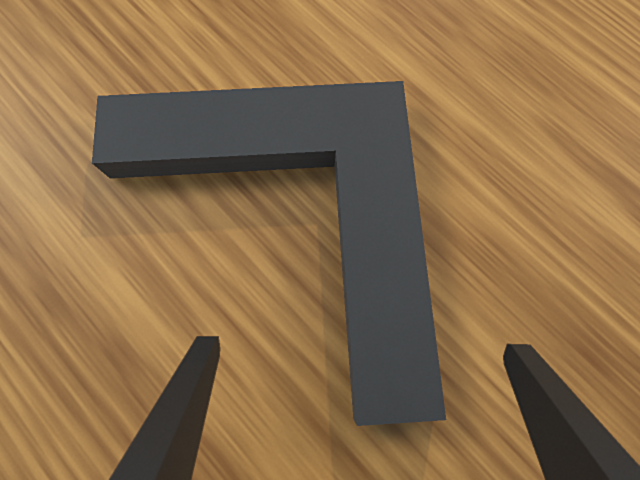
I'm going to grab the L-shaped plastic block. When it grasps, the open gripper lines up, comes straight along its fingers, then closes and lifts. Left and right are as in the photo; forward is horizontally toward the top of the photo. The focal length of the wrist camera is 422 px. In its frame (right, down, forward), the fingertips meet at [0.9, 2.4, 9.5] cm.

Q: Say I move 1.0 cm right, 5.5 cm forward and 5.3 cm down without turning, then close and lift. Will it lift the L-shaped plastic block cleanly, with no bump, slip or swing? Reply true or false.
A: true

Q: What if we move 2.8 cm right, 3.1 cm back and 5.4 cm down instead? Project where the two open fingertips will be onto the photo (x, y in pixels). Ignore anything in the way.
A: [335, 443] and [529, 448]

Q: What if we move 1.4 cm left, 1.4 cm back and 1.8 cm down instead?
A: [176, 398] and [424, 404]

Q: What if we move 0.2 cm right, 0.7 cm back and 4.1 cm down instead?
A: [253, 367] and [457, 373]

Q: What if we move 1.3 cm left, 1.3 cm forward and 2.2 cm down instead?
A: [195, 297] and [421, 303]
